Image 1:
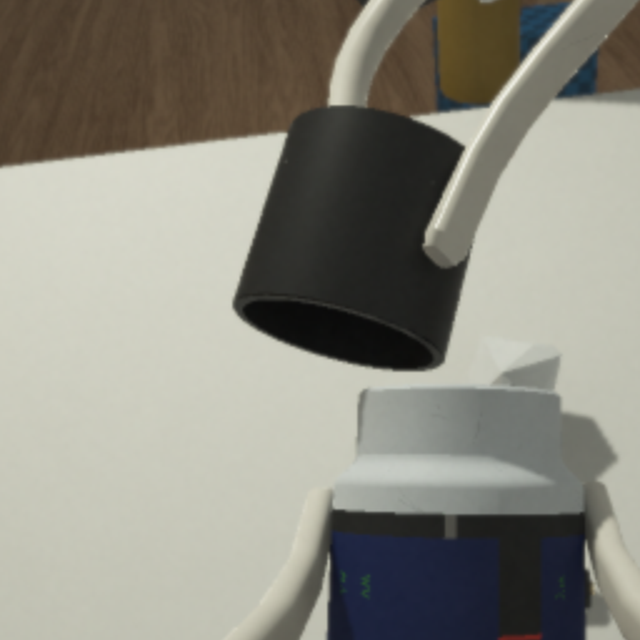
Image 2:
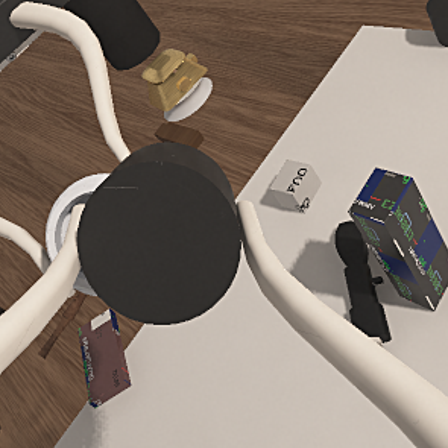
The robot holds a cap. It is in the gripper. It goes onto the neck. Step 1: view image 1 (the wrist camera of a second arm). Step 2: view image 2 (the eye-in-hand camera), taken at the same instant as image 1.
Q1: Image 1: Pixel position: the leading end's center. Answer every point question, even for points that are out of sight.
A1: [338, 336]
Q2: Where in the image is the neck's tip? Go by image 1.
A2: [460, 392]
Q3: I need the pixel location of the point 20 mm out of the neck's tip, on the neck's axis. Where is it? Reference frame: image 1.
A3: [462, 256]
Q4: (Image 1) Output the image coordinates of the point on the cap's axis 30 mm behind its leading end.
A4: [387, 164]
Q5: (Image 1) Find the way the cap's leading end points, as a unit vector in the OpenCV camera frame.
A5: [-0.22, 0.91, -0.34]
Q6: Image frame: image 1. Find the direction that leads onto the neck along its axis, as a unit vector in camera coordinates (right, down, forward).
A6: [-0.01, 0.98, -0.21]
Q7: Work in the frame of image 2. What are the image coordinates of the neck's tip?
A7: [98, 235]
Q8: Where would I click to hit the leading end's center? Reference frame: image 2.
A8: [168, 207]
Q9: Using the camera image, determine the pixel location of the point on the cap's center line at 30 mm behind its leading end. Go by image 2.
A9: [158, 242]
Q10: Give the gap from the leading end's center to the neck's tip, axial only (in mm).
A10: 9 mm
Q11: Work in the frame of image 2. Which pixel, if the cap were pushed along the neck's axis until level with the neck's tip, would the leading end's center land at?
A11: [169, 207]
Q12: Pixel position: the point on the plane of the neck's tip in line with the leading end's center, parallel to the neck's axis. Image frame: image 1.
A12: [336, 395]
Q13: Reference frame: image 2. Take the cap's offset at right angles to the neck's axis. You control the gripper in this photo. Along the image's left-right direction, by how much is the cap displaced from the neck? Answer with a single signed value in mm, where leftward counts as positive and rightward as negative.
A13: -19 mm
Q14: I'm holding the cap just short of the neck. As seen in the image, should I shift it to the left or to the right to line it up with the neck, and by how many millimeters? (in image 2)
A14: To the left, 19 mm
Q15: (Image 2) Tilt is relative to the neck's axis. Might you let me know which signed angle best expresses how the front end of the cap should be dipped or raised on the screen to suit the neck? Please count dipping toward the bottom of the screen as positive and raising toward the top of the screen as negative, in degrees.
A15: +14°
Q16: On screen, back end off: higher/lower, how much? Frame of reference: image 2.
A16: Lower, 14°
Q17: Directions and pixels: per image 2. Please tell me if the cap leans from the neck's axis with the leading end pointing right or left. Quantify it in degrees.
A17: Right, 3°
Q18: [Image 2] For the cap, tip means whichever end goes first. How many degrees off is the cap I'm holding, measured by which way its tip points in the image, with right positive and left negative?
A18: 3°
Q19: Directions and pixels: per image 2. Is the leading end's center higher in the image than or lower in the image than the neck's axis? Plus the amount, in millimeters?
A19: Higher, 7 mm
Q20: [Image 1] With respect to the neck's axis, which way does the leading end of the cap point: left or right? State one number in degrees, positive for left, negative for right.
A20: +13
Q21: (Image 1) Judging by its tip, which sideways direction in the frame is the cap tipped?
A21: Left
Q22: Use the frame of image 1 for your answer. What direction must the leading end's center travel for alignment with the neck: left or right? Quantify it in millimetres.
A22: Right, 18 mm
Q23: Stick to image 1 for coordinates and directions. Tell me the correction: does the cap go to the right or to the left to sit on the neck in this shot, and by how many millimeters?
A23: To the right, 18 millimeters
